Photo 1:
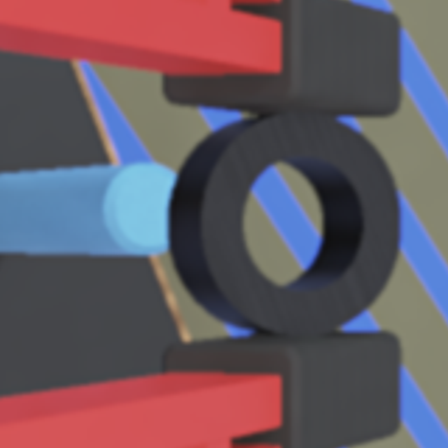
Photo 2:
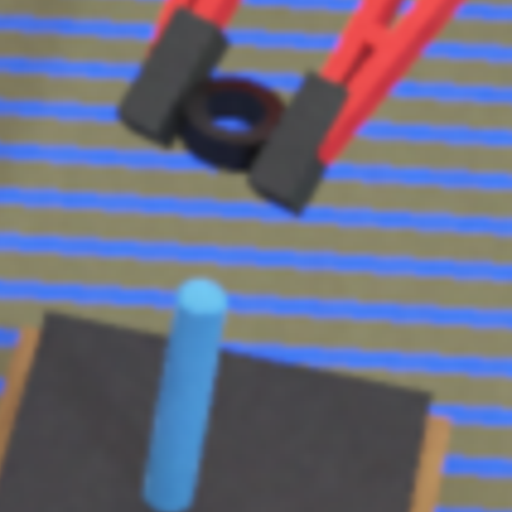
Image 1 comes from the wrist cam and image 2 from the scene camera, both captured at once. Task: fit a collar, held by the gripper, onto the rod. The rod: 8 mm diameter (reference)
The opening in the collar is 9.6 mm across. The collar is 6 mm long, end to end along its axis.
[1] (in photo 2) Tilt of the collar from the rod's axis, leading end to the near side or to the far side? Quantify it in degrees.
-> 0°

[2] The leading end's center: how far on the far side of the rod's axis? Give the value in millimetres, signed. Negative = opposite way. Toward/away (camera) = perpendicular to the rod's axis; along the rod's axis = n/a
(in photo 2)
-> 3.5

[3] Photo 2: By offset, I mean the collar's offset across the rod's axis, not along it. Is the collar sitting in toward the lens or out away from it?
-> out
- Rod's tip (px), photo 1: [150, 209]
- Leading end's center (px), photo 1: [264, 224]
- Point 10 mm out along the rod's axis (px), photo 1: [198, 207]
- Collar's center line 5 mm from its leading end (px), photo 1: [295, 223]
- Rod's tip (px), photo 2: [202, 294]
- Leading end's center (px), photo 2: [230, 140]
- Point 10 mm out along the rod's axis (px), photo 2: [211, 247]
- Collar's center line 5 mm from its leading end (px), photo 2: [234, 115]
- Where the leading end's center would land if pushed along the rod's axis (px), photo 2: [206, 279]
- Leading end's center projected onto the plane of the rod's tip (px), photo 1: [115, 225]

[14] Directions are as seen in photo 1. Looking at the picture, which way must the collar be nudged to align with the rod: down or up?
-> Up

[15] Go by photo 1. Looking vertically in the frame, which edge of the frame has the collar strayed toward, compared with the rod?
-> The bottom edge
